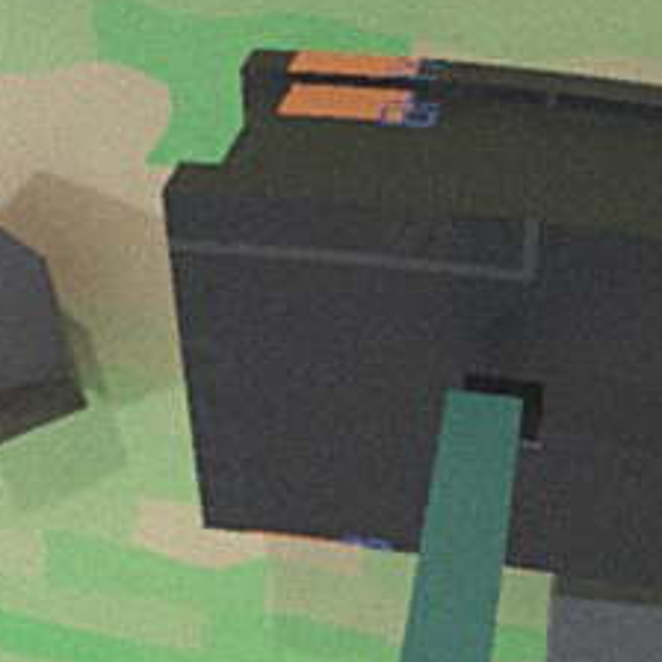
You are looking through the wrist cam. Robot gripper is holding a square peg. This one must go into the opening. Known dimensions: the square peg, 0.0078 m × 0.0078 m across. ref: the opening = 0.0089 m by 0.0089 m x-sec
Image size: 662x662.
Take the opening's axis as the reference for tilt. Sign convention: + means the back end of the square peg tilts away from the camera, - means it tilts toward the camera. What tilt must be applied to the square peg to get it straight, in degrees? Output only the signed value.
-2
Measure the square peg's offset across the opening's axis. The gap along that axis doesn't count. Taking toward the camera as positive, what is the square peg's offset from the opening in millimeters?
4.1 mm
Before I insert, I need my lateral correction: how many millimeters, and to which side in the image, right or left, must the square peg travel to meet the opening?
1.9 mm, right
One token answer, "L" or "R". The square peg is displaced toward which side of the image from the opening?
L
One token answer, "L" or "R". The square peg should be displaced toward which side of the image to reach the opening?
R
